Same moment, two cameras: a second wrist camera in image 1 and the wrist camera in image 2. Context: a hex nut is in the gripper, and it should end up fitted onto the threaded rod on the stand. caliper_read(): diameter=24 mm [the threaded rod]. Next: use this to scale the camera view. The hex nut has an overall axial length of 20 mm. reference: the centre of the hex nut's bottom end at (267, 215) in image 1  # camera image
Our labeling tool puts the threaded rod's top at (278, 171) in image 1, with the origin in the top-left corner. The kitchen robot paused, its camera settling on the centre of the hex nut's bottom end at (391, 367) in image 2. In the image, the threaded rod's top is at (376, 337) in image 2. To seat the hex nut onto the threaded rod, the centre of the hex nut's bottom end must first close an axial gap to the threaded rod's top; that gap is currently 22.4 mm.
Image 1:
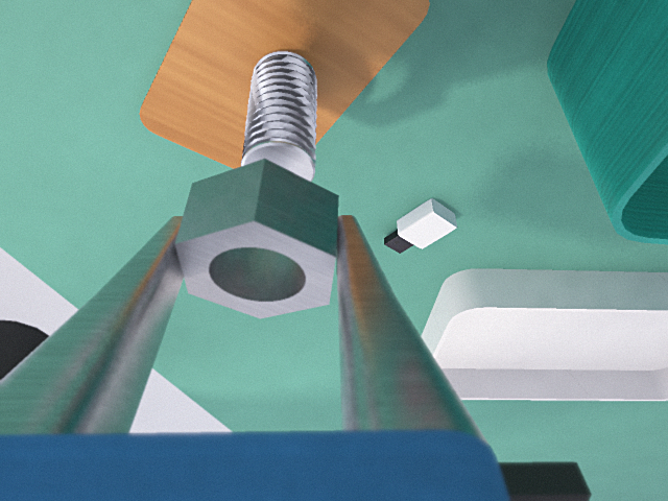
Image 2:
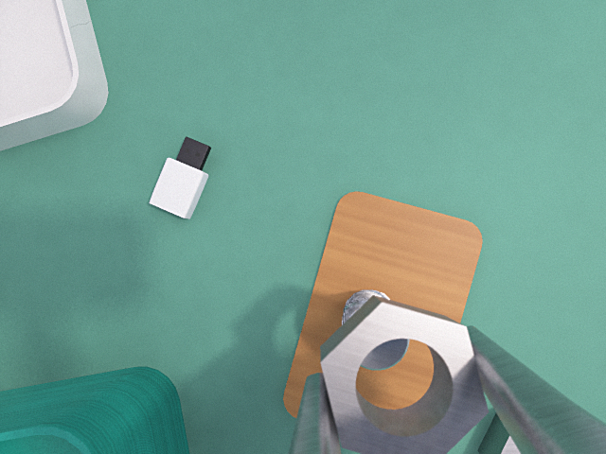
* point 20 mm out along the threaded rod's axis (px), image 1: (274, 220)
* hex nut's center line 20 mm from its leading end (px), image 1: (257, 275)
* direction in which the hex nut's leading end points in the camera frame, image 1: [0.04, -0.80, 0.60]
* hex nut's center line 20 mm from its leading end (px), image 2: (403, 386)
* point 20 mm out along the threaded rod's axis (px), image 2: (380, 350)
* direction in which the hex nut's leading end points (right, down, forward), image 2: [0.03, 0.05, 1.00]
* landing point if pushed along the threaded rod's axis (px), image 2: (385, 349)
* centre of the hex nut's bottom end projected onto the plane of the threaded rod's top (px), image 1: (271, 159)
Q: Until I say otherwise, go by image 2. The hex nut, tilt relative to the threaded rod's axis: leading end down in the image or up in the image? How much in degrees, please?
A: down, 1°
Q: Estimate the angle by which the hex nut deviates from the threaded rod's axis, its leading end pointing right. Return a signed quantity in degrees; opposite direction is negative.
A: -3
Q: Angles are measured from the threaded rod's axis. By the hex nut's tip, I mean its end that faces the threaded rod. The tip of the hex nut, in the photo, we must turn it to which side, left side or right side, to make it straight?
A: right
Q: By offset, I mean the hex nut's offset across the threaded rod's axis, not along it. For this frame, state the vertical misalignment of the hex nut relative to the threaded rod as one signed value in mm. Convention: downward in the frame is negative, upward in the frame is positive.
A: -4.2 mm
